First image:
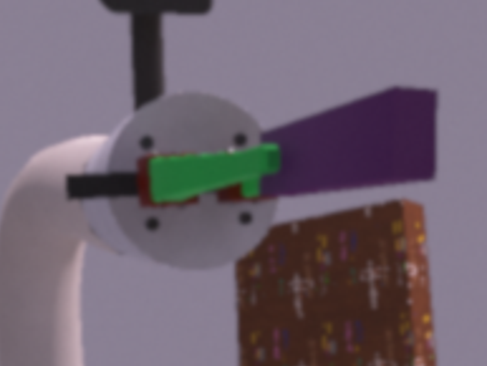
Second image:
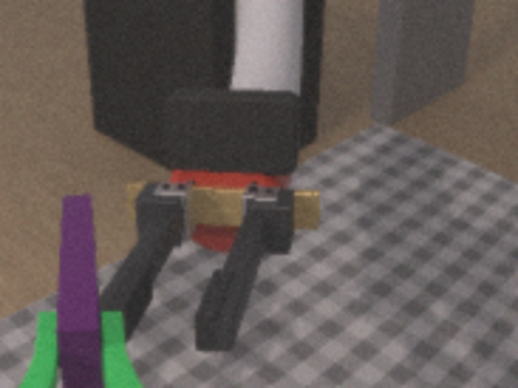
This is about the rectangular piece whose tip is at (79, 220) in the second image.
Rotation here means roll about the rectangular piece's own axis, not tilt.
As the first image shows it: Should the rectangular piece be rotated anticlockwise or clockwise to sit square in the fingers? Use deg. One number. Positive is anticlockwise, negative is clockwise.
5
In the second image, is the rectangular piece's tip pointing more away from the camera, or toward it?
away
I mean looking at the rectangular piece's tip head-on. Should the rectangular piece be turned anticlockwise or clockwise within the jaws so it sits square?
anticlockwise
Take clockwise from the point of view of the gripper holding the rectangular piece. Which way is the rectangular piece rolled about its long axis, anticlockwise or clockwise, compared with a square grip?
anticlockwise
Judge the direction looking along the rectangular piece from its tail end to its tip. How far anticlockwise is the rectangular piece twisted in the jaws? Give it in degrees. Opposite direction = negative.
5
